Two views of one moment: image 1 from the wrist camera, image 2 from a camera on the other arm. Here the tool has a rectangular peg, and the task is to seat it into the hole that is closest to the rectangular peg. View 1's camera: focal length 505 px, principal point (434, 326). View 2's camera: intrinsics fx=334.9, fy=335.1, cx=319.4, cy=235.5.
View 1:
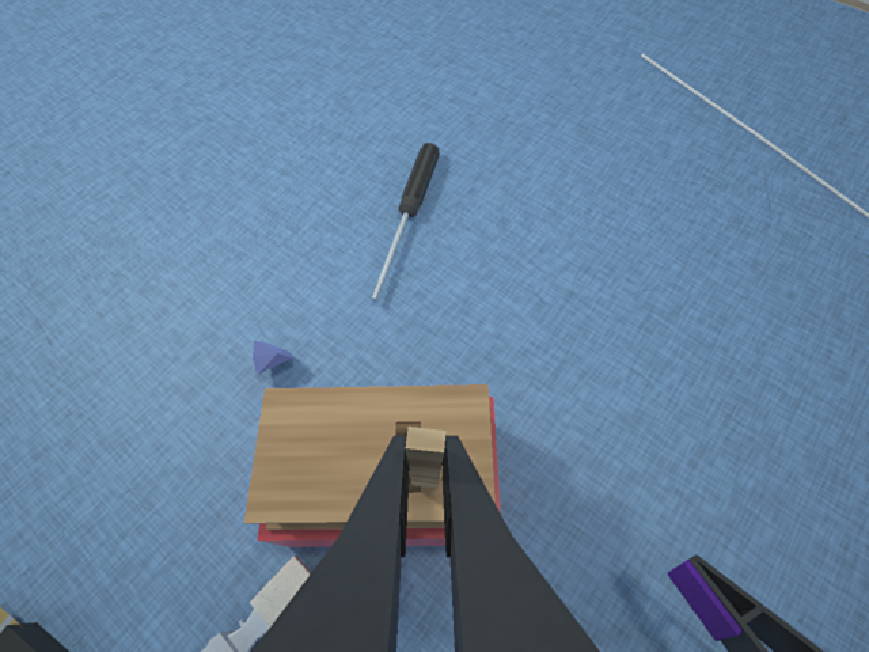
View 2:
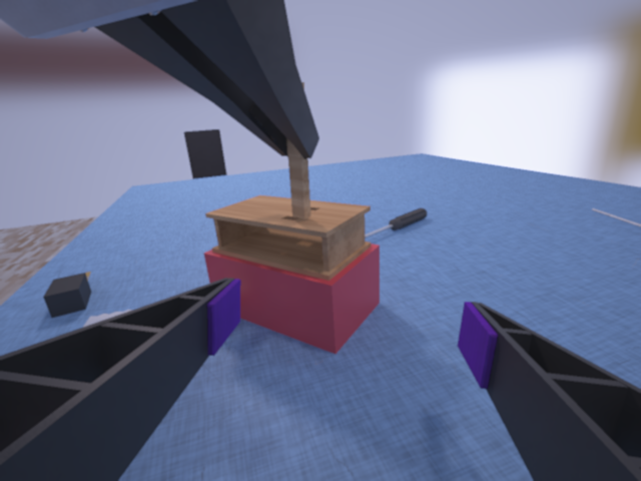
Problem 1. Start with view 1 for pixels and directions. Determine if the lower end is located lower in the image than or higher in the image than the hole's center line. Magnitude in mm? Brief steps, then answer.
Lower end at (425, 479), hole at (407, 484)
Gap along the axis ≈ 1.4 mm
Pushed straight in, it lands at (426, 480)
Its miss has a component of 4.0 px toward the top of the picture
Scale that way ≈ 3.02 px/mm
Offset = 4.0 / 3.02 = 1.3 mm
=> 1.3 mm higher
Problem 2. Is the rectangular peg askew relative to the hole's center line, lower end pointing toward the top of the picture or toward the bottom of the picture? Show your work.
Lower end at (425, 479)
50 mm back along its center line: (425, 450)
If it were straight, that would be at (414, 443)
The difference has a component of 7.5 px toward the bottom of the picture
At about 3.99 px/mm, that's 7.5 / 3.99 = 1.9 mm
Its rear end leans asin(1.9 / 50) = 2° that way, so its lower end points toward the top of the picture
=> Up
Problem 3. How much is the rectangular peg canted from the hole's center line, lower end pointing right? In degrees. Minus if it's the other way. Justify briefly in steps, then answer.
Lower end at (425, 479)
50 mm back along its center line: (425, 450)
If it were straight, that would be at (414, 443)
The difference has a component of 11.3 px right
At about 3.98 px/mm, that's 11.3 / 3.98 = 2.8 mm
Its rear end leans asin(2.8 / 50) = 3° that way, so its lower end points left
=> -3
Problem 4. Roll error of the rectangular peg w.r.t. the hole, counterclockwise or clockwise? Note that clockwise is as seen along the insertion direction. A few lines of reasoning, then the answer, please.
Across its lower end, its midline runs from (413, 478) to (438, 481)
Matched to the hole, that would run from (413, 479) to (438, 479)
So it's rolled about 6° clockwise
=> Clockwise
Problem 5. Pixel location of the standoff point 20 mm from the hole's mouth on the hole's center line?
(401, 473)
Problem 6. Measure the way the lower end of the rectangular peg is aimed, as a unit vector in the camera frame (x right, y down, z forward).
[-0.02, 0.42, 0.91]
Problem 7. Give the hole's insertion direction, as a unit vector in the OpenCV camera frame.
[0.04, 0.45, 0.89]
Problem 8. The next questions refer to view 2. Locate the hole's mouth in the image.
(290, 218)
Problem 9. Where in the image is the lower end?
(301, 216)
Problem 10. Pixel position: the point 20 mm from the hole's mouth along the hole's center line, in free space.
(287, 180)
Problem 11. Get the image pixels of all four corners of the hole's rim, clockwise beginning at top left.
(280, 218), (287, 215), (300, 217), (294, 220)
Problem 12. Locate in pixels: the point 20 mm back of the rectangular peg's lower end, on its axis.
(299, 178)
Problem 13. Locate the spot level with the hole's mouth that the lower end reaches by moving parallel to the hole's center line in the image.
(301, 218)
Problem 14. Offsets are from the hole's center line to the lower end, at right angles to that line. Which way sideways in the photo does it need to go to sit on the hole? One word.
left
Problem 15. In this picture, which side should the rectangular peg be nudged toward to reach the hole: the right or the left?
It should be nudged toward the left.
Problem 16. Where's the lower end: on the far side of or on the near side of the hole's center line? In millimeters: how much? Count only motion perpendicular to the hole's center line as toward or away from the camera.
3.0 mm to the near side
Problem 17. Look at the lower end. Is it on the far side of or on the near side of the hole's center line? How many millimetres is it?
3.0 mm to the near side
